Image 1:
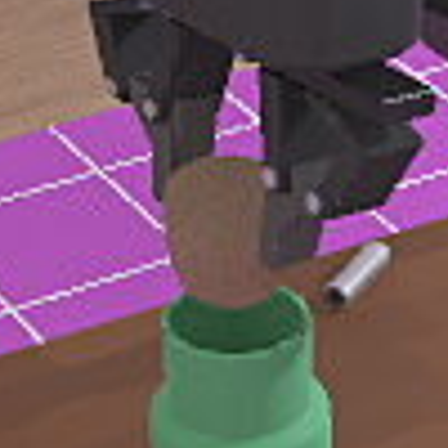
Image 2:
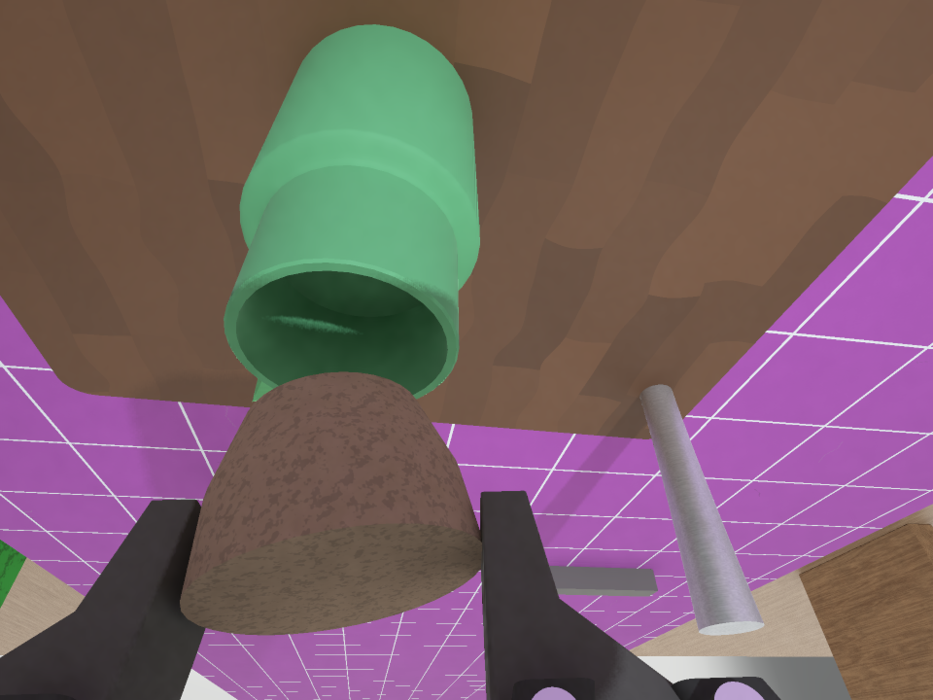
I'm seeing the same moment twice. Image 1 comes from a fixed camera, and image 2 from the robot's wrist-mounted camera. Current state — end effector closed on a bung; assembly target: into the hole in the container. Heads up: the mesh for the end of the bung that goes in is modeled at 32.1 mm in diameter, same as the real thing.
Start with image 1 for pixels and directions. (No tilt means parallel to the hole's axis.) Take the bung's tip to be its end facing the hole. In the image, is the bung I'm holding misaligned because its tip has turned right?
No
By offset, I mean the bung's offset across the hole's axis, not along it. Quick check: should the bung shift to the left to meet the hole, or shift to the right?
It should shift to the right.
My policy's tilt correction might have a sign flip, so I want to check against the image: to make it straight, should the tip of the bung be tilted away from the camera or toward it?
The tip should be tilted toward the camera.
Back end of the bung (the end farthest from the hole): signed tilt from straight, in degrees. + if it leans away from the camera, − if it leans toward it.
-9°
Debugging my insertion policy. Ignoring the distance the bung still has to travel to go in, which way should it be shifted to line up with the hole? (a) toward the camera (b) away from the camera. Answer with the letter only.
b
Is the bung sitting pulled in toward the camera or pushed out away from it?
Pulled in toward the camera, 1.3 mm.
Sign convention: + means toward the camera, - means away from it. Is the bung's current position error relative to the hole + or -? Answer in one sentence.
The error is +.
